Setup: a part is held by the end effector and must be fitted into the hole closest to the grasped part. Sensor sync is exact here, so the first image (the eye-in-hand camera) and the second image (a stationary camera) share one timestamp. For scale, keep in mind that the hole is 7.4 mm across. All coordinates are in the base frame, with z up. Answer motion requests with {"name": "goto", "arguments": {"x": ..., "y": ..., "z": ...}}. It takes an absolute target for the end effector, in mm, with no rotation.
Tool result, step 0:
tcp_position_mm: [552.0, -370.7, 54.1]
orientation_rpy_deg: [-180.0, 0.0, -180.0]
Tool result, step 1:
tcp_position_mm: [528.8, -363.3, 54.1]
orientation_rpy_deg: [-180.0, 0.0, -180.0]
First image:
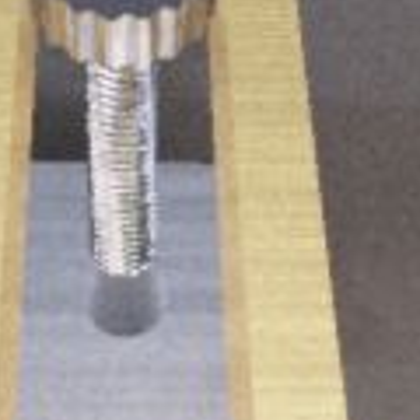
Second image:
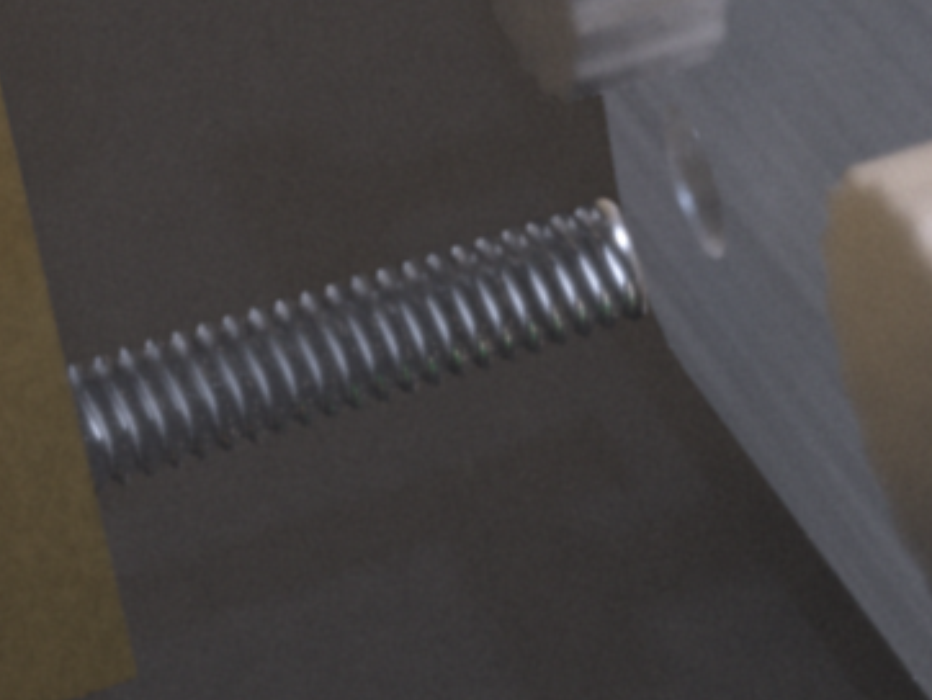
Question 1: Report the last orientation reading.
[-180.0, 0.0, -180.0]
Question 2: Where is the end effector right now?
[528.8, -363.3, 54.1]
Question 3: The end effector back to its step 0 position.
{"name": "goto", "arguments": {"x": 552.0, "y": -370.7, "z": 54.1}}
